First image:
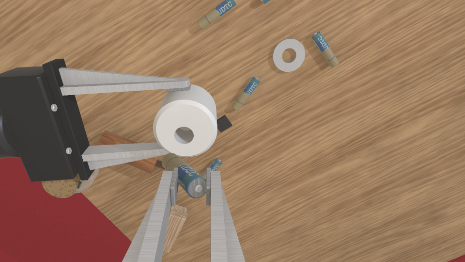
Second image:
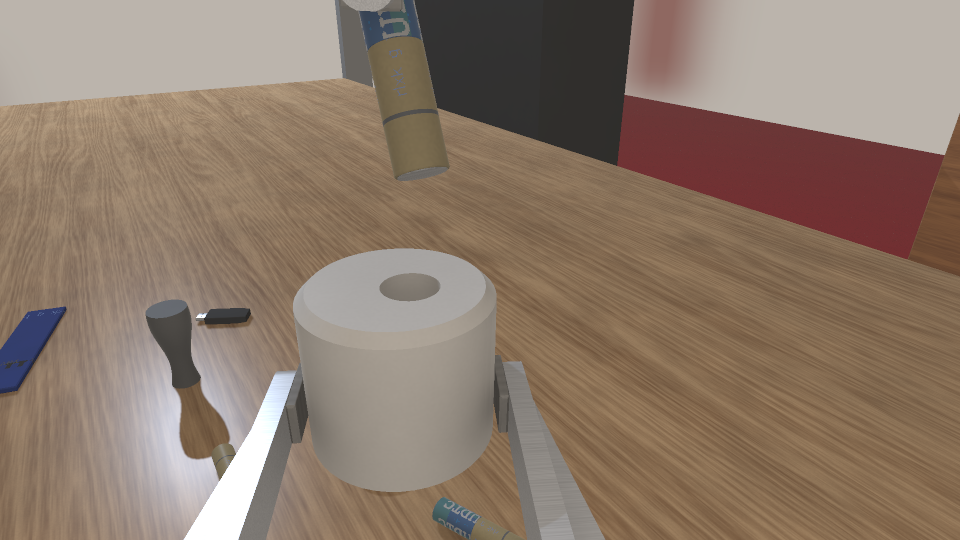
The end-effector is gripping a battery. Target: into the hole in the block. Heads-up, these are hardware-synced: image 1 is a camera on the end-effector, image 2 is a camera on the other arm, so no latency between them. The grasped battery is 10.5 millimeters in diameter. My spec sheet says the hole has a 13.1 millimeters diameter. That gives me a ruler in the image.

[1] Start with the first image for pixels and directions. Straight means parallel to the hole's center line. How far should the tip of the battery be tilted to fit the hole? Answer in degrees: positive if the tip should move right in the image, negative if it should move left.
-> +20.7°

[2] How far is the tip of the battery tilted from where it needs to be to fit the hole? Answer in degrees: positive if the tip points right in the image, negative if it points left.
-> -20.7°

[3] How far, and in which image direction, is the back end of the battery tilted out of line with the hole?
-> 20.7° to the right

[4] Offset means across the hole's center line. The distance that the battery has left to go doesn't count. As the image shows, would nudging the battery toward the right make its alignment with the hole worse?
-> No

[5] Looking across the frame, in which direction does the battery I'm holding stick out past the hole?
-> To the left.

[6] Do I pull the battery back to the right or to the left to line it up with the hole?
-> right

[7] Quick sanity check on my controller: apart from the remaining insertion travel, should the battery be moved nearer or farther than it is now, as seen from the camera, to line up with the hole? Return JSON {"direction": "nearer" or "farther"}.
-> {"direction": "nearer"}

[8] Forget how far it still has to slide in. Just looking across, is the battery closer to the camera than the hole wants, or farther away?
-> farther away

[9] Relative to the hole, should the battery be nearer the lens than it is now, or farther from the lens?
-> Nearer

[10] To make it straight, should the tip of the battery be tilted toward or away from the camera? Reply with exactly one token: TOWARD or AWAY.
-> TOWARD

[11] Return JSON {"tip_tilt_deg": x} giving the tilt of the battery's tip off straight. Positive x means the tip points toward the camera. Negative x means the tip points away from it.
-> {"tip_tilt_deg": -18.9}

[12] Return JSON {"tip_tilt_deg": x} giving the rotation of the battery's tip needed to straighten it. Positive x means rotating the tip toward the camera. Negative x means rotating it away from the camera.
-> {"tip_tilt_deg": 18.9}
